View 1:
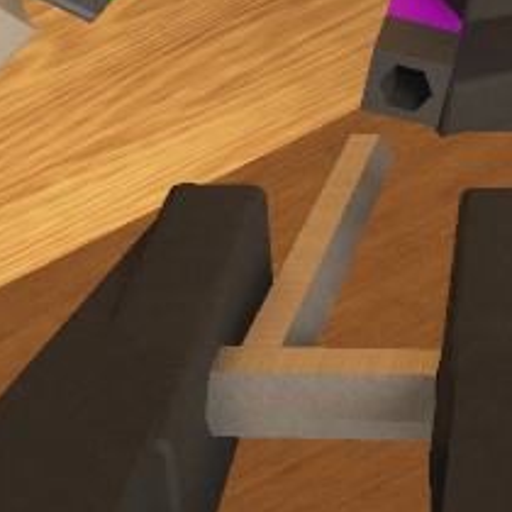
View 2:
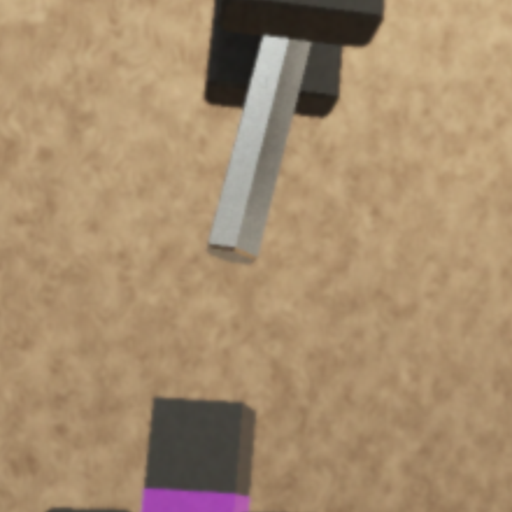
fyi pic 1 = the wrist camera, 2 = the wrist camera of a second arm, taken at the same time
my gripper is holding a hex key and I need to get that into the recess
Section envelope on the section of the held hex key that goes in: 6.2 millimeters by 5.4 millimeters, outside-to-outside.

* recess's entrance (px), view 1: [405, 88]
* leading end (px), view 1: [367, 155]
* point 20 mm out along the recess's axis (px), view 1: [375, 191]
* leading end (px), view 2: [230, 256]
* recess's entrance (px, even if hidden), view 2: [206, 404]
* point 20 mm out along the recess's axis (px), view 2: [223, 211]
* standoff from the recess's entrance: 16 mm
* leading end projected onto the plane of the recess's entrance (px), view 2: [217, 406]
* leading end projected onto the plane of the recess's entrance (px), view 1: [392, 79]
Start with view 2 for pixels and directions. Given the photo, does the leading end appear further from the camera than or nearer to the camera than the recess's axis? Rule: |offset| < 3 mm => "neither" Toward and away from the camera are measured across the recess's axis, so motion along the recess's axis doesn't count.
neither
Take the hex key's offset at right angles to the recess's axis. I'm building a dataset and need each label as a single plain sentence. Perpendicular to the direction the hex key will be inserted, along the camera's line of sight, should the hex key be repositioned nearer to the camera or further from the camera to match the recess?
It should be repositioned nearer to the camera.
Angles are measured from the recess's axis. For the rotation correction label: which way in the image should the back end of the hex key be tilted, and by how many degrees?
Left, 9°
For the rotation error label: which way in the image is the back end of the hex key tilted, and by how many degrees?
Right, 9°
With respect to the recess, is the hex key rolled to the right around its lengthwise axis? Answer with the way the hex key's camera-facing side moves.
yes
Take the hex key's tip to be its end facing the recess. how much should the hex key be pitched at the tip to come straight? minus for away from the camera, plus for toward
-2°
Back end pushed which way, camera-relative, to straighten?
Toward the camera.
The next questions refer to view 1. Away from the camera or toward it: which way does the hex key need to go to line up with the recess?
away
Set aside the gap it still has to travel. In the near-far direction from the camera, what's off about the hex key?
It's too near the camera.
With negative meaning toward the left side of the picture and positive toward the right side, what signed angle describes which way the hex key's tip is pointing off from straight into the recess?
+4°
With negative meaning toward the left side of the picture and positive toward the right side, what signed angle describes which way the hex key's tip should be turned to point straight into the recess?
-4°
